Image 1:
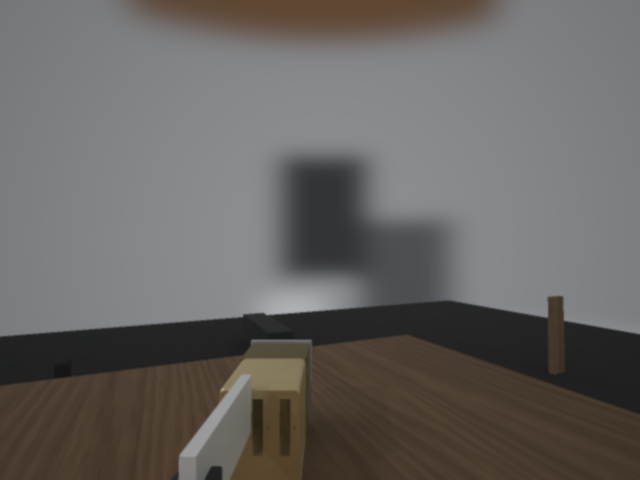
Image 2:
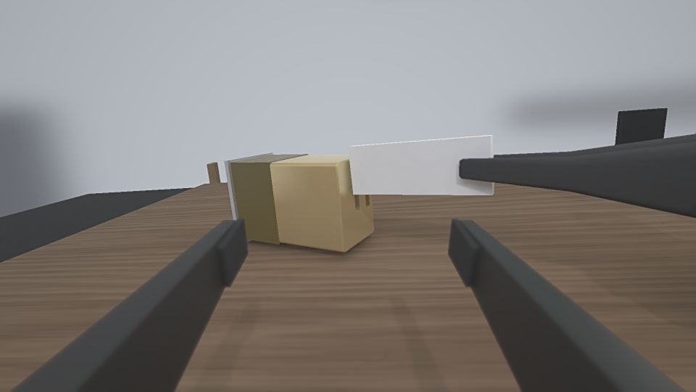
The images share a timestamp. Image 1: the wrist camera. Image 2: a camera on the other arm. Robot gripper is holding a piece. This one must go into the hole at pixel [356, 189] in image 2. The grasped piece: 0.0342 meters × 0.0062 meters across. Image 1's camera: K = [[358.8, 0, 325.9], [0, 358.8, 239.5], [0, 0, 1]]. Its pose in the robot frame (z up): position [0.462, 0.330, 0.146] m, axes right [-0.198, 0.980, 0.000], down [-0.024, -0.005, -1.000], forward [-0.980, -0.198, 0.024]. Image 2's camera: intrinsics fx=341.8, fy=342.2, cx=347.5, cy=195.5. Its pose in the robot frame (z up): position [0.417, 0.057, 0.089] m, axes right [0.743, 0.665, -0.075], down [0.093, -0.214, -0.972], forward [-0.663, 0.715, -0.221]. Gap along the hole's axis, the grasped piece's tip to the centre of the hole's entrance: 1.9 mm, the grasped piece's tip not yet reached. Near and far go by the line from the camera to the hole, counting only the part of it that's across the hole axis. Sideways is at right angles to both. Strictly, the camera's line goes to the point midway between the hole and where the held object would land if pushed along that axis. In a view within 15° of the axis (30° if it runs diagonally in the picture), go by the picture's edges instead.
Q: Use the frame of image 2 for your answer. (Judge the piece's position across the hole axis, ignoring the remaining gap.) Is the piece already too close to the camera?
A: Yes
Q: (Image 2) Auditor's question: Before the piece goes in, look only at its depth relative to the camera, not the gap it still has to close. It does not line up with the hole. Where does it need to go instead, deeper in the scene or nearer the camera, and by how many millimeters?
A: Deeper in the scene, 9.6 mm
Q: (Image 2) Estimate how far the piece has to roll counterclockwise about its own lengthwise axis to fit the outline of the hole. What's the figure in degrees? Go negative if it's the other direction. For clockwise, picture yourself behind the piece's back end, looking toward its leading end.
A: 0
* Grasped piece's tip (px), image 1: (246, 402)
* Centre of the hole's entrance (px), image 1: (257, 427)
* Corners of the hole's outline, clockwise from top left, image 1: (252, 398), (263, 398), (262, 455), (252, 455)
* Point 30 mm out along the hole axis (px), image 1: (246, 455)
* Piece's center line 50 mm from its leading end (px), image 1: (222, 444)
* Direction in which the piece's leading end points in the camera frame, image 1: [0.00, 0.07, 1.00]
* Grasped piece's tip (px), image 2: (352, 170)
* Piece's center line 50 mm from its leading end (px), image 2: (419, 167)
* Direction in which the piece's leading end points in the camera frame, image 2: [-0.86, -0.01, 0.52]
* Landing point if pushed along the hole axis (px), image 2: (350, 170)
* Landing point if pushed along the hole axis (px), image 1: (247, 401)
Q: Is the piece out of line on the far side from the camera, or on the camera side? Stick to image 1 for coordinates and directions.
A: On the camera side, 11.6 mm.
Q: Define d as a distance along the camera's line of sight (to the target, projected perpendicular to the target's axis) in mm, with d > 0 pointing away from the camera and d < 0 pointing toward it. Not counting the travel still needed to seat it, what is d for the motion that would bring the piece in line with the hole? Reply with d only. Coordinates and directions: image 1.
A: 11.6
